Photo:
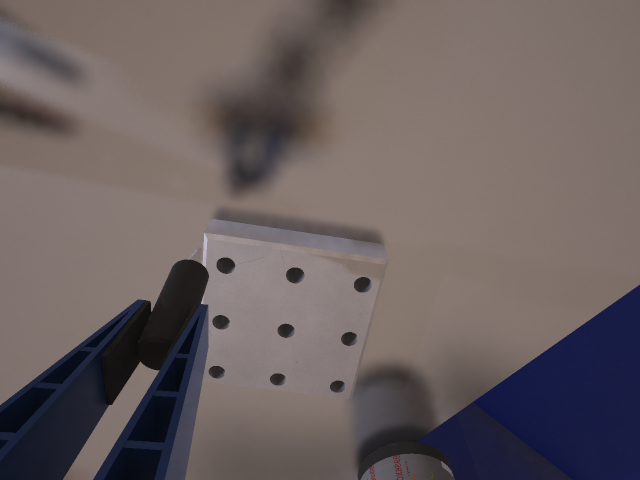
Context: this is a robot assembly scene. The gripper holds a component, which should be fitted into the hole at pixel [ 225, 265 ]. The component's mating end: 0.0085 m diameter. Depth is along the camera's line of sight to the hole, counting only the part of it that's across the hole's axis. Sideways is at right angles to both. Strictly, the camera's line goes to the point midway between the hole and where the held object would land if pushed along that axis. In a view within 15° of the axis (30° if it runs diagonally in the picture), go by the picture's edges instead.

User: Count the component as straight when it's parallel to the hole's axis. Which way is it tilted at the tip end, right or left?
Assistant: left
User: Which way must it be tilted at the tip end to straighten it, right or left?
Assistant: right
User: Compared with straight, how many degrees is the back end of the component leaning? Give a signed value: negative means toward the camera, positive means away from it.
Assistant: +5°
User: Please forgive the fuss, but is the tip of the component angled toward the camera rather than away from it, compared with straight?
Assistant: Yes
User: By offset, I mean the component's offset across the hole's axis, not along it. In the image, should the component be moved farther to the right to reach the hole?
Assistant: Yes
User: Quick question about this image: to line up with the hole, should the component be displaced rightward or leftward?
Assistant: It should be displaced rightward.
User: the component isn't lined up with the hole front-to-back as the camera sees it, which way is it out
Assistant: forward, toward the camera
